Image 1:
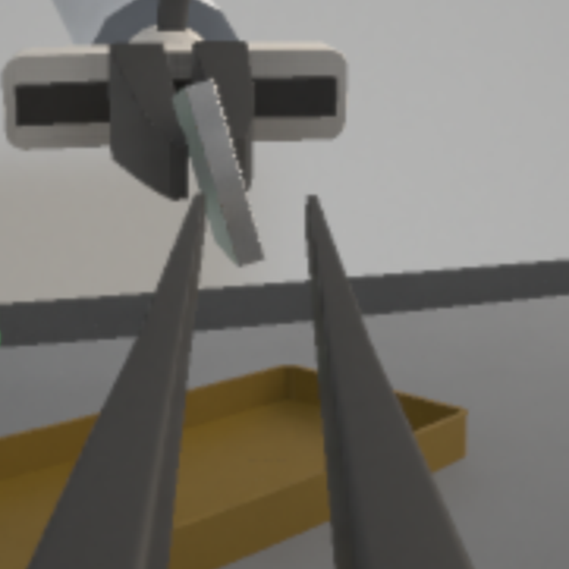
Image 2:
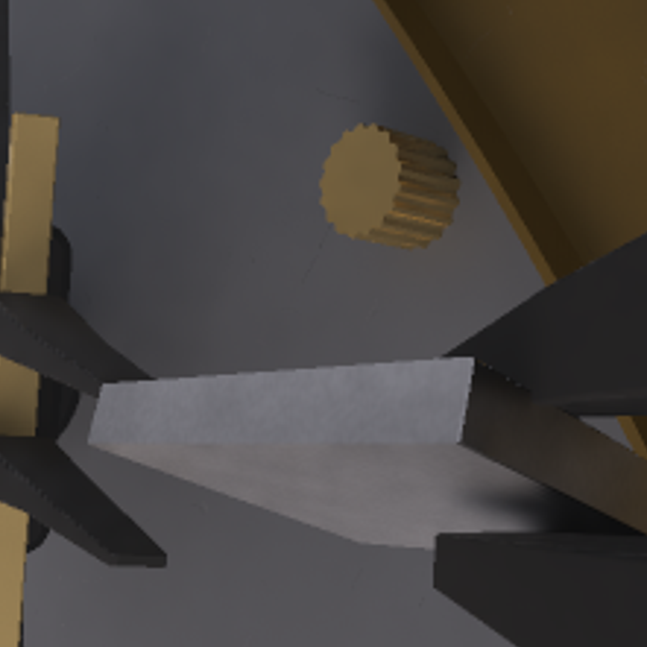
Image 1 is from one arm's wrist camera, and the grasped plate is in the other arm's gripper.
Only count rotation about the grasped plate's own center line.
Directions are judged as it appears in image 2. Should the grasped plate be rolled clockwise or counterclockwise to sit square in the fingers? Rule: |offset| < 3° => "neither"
Counterclockwise
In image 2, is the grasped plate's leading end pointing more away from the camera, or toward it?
Away
